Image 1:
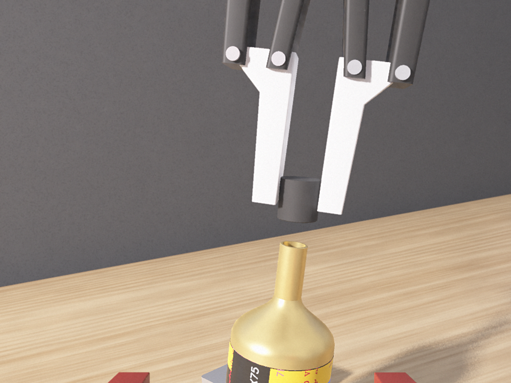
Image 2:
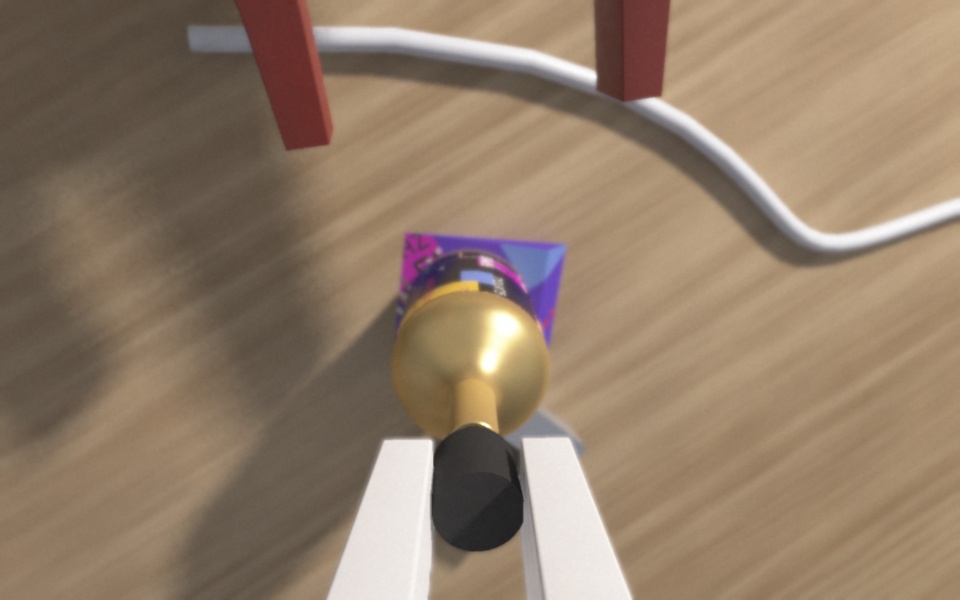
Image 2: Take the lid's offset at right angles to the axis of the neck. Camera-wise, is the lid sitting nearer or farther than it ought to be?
nearer
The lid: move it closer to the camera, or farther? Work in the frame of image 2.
Farther
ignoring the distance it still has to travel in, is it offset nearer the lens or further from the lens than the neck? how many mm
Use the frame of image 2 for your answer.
nearer the lens, 2.4 mm
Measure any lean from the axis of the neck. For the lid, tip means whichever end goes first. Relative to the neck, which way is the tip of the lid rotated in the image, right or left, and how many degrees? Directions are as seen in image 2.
Left, 2 degrees
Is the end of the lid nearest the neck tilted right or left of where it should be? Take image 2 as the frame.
left
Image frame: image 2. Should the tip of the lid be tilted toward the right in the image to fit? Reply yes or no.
yes
